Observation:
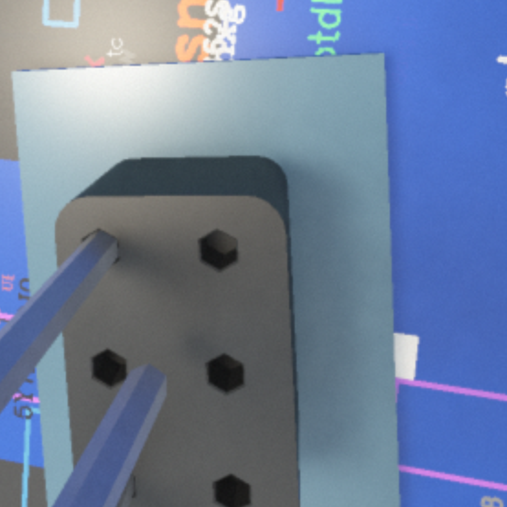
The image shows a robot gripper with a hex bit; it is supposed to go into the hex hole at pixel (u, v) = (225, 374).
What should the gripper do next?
Swing the hex bit's rear end 4 degrees right and 3 degrees towards the camera, pivoting on its tip. Roll it 3 degrees counterclockwise, as seen from its rear end. Shift the hex bit 13.4 mm right and 3.3 mm away from the camera. Then guide it straight in.
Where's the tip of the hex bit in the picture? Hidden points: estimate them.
(149, 381)
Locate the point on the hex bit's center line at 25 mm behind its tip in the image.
(97, 482)
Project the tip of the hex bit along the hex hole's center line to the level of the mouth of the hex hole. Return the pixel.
(167, 337)
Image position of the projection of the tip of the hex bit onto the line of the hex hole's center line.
(215, 424)
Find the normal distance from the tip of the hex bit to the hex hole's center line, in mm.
13.8 mm
